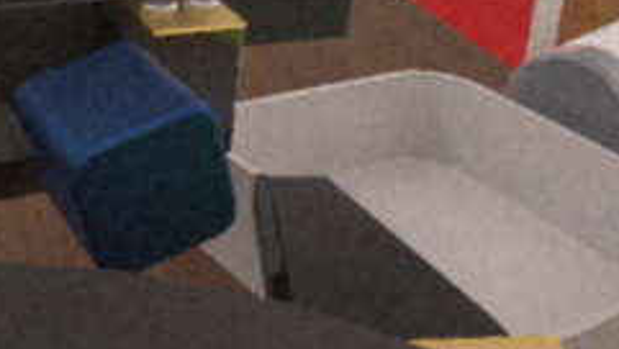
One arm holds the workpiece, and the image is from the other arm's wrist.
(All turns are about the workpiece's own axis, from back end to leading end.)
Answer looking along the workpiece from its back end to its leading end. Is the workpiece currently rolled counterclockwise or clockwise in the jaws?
clockwise
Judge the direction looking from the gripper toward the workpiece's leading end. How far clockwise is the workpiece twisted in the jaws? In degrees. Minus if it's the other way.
17.5
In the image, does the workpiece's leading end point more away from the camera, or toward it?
toward
